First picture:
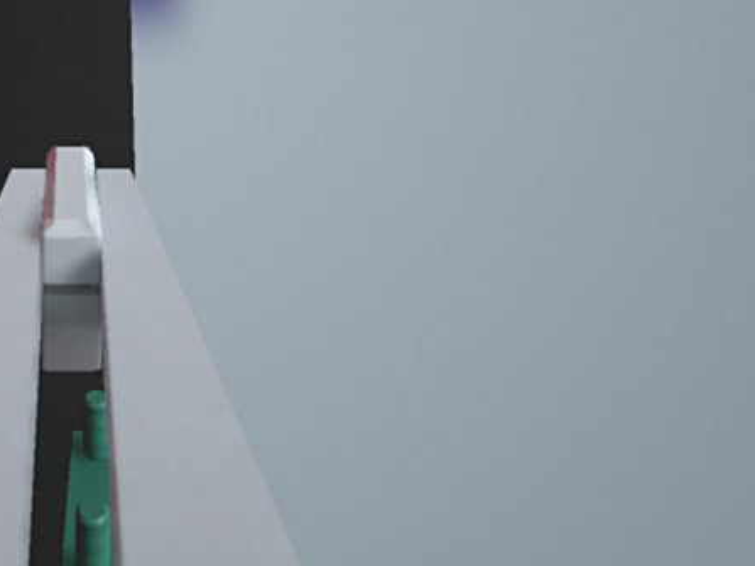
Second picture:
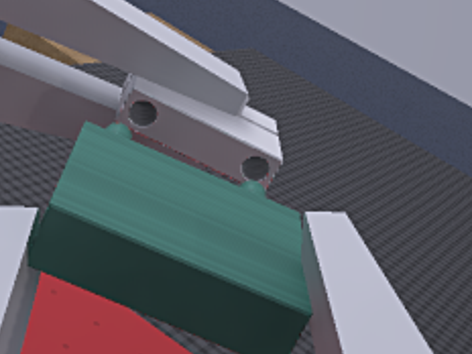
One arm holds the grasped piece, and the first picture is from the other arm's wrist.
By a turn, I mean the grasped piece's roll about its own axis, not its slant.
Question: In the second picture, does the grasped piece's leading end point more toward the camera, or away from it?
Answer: away
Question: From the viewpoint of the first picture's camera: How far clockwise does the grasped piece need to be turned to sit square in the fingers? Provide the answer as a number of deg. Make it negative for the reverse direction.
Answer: 22
